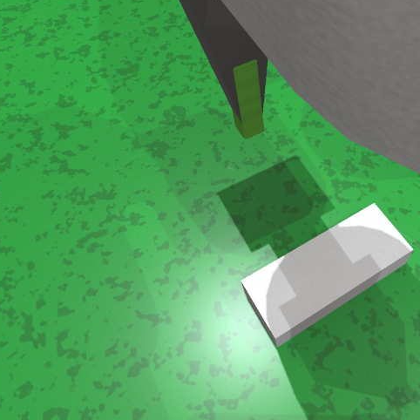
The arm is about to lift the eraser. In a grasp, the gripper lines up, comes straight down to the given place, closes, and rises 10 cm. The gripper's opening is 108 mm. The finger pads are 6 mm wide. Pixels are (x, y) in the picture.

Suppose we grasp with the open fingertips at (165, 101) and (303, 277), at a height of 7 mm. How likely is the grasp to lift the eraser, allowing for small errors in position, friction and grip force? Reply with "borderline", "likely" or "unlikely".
unlikely
